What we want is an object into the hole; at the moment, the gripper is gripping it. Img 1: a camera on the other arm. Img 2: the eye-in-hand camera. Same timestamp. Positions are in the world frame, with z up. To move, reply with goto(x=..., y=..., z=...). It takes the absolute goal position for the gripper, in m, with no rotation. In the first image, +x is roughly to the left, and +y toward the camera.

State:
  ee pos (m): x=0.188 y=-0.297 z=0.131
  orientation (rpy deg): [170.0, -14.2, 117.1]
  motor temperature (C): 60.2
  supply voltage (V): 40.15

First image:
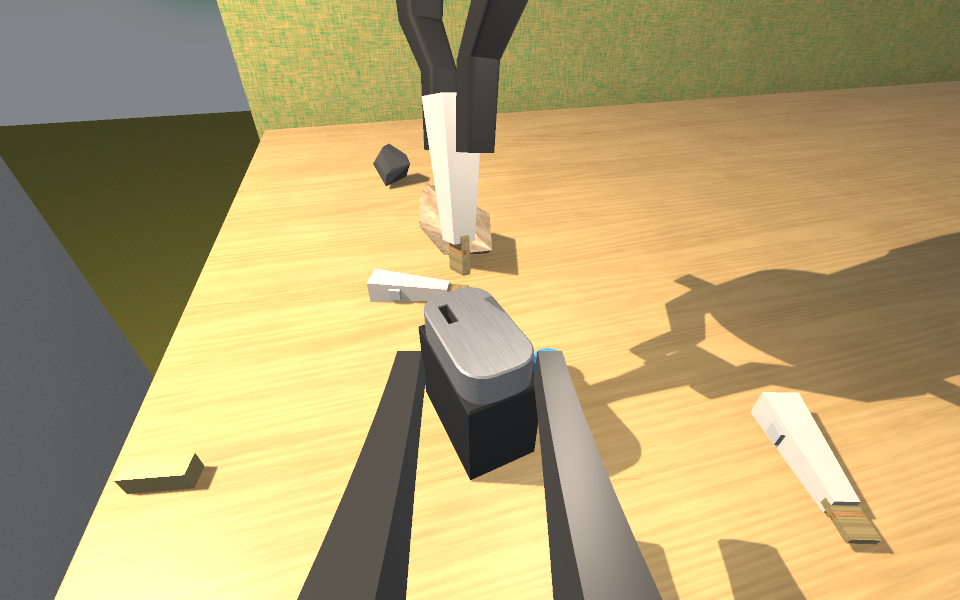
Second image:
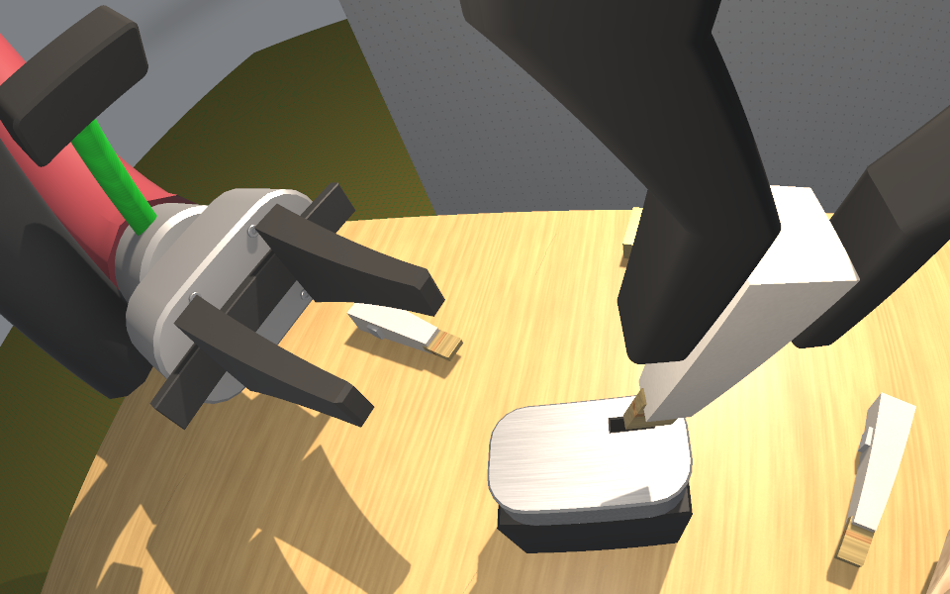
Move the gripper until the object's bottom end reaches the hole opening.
goto(x=0.194, y=-0.291, z=0.113)
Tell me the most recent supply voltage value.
40.15 V
